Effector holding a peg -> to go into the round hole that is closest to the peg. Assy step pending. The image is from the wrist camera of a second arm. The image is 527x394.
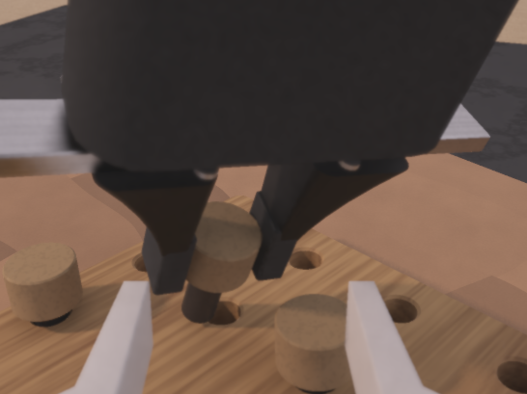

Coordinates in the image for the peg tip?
[198, 308]
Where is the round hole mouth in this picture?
[222, 310]
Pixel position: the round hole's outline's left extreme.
[203, 312]
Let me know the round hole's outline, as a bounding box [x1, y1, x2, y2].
[203, 298, 240, 323]
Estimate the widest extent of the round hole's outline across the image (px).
37
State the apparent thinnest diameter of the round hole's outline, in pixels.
24
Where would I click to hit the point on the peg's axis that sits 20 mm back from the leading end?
[211, 266]
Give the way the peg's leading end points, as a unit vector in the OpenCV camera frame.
[-0.24, 0.75, 0.62]
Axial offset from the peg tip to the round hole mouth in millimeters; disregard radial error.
3.4 mm
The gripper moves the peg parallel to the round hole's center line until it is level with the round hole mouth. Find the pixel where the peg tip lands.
[199, 317]
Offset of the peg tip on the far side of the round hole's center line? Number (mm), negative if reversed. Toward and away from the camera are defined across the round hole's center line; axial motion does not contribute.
-2.1
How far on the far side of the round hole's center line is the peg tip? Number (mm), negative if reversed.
-2.1
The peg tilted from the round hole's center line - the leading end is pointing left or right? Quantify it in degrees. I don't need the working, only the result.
14° left
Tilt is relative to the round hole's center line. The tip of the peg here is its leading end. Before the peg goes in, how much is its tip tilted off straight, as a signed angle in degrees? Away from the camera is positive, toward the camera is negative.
+16°
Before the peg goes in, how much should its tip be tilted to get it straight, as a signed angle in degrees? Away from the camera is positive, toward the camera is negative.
-16°
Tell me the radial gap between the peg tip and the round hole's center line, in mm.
7.5
